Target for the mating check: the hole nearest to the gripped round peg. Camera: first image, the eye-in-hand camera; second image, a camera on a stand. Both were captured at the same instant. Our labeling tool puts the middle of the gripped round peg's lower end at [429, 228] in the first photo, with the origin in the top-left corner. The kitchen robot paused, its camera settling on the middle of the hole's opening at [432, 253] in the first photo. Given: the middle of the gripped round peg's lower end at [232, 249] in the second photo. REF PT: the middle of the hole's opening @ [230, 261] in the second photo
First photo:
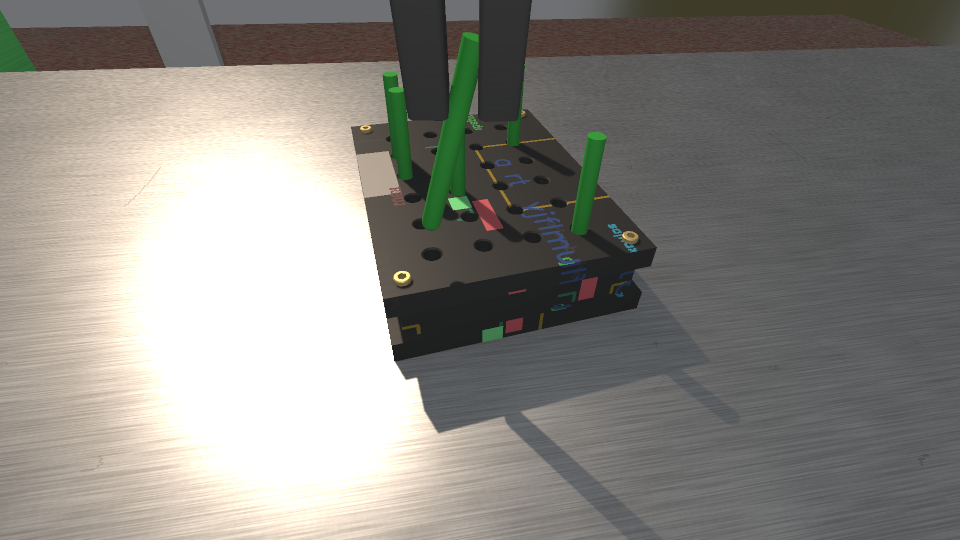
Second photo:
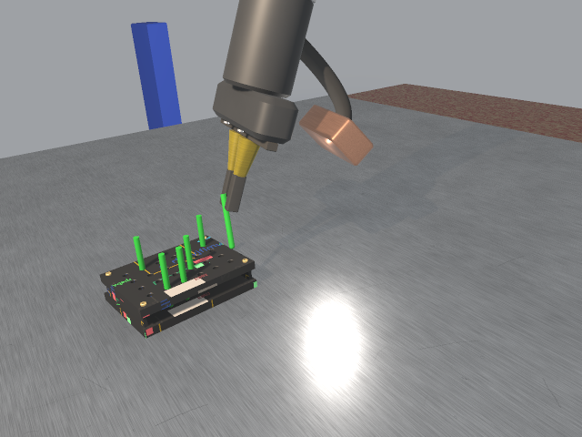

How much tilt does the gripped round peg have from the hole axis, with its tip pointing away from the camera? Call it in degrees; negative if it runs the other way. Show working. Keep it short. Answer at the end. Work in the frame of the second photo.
Tip at [232, 249]
30 mm back along its center line: [226, 213]
If it were straight, that would be at [228, 215]
The difference has a component of 3.3 px further from the camera
At about 0.46 px/mm, that's 3.3 / 0.46 = 7.2 mm
Its upper end leans asin(7.2 / 30) = 14° that way, so its tip points nearer to the camera
So: -14
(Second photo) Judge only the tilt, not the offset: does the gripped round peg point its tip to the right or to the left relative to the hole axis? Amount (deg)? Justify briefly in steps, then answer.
Tip at [232, 249]
30 mm back along its center line: [226, 213]
If it were straight, that would be at [228, 215]
The difference has a component of 1.5 px to the left
At about 1.24 px/mm, that's 1.5 / 1.24 = 1.2 mm
Its upper end leans asin(1.2 / 30) = 2° that way, so its tip points to the right
So: 2° right
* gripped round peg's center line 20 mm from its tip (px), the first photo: [446, 159]
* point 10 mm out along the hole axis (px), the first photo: [429, 223]
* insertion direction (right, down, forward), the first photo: [-0.02, 0.76, 0.65]
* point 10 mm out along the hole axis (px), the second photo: [229, 250]
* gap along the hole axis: 10.5 mm
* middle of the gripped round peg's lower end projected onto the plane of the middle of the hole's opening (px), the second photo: [233, 260]
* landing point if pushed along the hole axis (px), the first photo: [432, 260]
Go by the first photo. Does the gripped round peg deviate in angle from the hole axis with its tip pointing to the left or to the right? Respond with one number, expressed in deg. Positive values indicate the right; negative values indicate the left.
-14
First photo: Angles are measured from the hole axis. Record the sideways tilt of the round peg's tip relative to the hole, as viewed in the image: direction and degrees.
Left, 14°
